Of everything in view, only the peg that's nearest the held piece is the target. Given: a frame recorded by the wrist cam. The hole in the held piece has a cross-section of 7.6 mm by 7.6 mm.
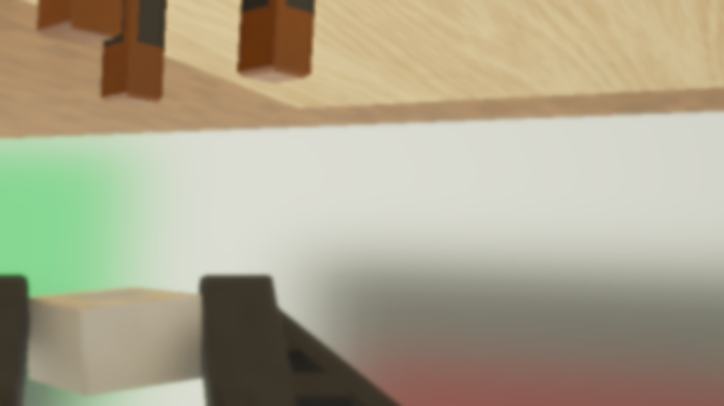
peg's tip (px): [78, 37]
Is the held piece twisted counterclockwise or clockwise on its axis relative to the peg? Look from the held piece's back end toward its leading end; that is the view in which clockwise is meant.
counterclockwise
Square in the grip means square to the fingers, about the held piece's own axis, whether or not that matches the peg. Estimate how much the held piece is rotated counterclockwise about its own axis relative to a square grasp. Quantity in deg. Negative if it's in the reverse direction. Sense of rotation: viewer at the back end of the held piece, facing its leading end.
-28
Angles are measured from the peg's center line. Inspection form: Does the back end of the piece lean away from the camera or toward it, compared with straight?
The back end leans 4° away from the camera.
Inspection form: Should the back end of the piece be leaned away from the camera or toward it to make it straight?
The back end should be leaned 4° toward the camera.
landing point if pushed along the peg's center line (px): [123, 45]
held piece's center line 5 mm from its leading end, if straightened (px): [108, 340]
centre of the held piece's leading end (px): [110, 295]
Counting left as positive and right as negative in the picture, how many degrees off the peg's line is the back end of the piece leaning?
-6°
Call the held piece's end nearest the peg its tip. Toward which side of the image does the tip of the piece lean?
Left
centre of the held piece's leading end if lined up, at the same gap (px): [66, 293]
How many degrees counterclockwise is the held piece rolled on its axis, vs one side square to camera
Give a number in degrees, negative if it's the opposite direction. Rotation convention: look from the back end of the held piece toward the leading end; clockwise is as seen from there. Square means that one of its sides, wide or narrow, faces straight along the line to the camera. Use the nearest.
-28
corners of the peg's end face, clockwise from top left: [43, 36], [71, 28], [113, 37], [84, 45]
